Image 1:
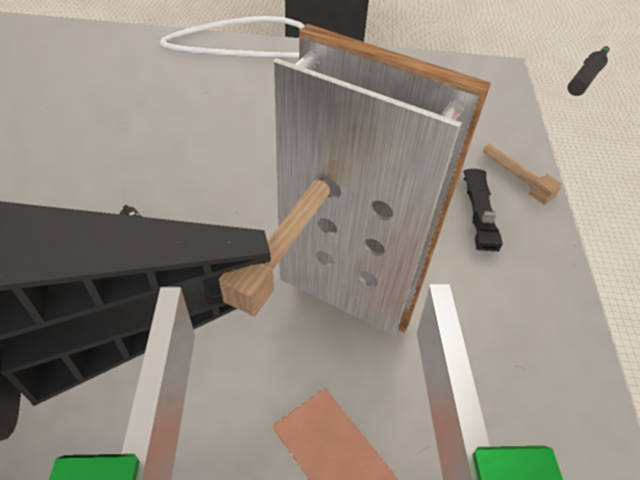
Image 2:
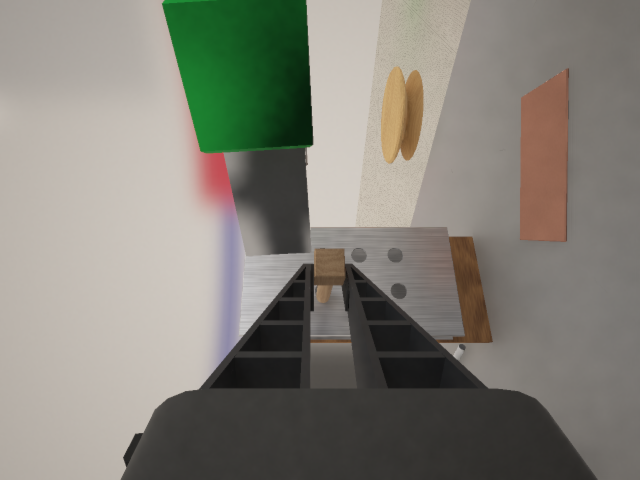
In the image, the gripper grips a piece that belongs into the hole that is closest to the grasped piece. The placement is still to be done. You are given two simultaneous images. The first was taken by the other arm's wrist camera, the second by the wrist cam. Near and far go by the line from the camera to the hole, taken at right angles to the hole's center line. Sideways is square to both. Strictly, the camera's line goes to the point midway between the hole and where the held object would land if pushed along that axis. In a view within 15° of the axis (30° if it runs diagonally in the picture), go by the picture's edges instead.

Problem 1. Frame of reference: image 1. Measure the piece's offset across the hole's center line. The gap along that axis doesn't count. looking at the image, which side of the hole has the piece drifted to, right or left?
left

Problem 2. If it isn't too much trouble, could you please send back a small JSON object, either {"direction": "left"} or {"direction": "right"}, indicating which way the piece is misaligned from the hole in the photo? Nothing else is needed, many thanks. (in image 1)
{"direction": "left"}

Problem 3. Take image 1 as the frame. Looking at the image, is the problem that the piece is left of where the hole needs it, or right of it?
It's left of it.

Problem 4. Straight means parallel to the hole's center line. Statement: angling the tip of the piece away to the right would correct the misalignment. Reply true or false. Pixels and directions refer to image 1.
true

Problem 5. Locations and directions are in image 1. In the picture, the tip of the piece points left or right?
left

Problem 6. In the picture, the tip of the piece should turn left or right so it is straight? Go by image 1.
right
